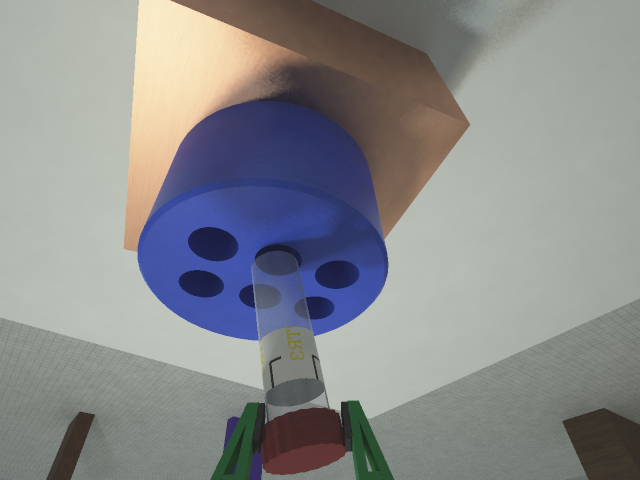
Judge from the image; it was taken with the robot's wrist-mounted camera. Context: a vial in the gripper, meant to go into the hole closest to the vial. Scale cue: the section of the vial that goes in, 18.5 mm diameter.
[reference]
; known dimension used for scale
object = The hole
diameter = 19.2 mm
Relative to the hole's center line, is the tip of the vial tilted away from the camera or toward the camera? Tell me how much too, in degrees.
away, 2 degrees

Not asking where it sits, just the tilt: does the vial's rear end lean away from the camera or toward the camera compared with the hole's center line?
toward

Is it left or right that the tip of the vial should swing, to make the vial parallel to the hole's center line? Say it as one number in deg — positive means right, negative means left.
+10

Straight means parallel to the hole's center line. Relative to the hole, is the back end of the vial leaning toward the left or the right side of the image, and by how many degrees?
Toward the right side, 10 degrees
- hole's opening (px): [278, 260]
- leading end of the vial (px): [274, 265]
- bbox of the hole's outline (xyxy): [254, 244, 301, 275]
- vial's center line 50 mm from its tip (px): [294, 385]
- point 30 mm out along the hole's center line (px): [274, 324]
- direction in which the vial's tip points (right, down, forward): [-0.20, -0.69, 0.69]
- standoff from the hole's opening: 3 mm
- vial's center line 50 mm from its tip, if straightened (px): [265, 388]
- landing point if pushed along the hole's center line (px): [274, 259]
